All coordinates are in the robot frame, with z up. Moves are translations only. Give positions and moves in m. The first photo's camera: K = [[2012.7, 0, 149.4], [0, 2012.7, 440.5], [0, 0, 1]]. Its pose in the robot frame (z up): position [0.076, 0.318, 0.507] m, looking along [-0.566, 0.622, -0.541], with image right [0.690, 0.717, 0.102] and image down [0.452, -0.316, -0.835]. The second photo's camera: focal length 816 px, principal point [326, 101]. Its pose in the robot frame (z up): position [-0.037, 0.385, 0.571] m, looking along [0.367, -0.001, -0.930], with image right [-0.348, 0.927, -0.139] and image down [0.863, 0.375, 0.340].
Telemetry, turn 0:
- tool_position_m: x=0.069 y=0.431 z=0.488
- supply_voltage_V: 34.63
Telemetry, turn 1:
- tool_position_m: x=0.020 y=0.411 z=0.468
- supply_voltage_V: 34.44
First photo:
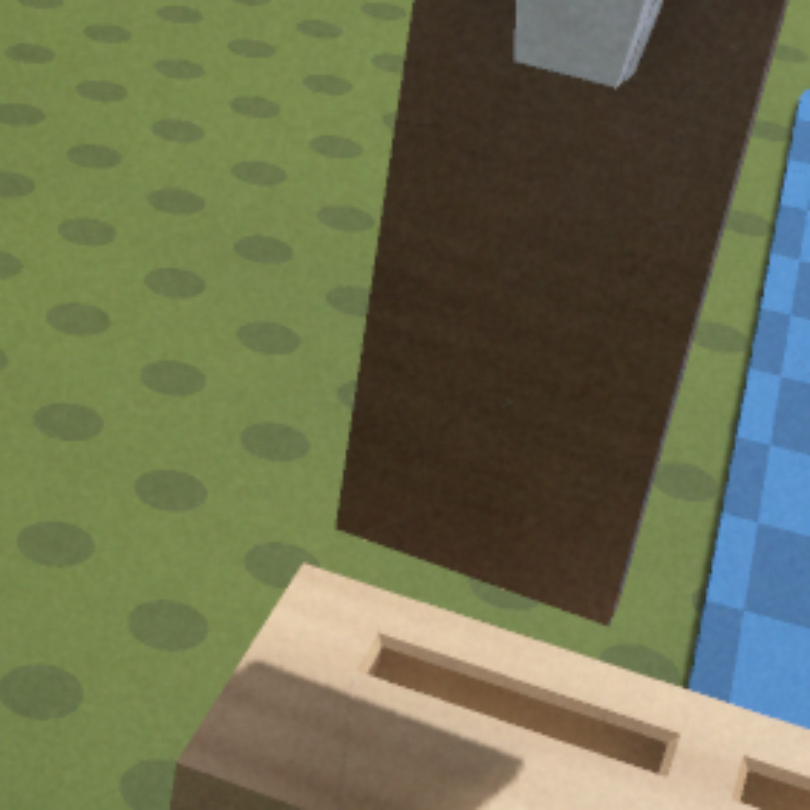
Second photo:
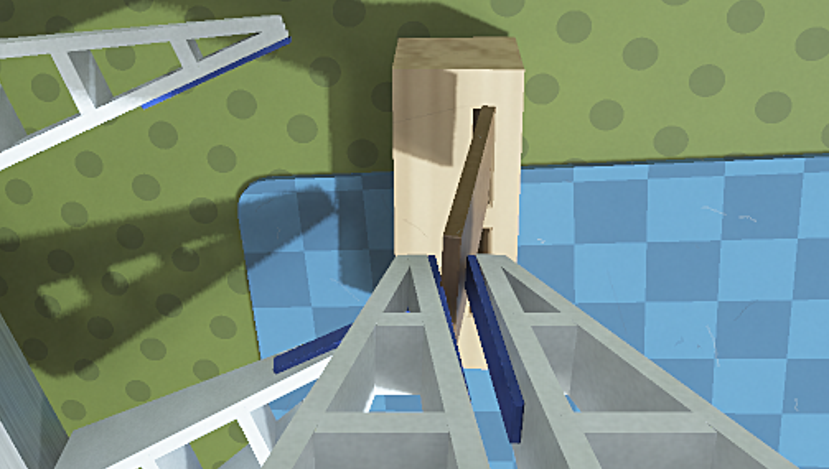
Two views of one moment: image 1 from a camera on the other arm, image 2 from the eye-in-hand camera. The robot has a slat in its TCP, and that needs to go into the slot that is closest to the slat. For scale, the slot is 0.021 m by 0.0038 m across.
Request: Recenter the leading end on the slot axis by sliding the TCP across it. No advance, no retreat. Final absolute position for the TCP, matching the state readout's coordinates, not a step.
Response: x=0.025 y=0.413 z=0.468
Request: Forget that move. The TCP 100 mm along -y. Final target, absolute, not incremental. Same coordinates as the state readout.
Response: x=0.020 y=0.311 z=0.468
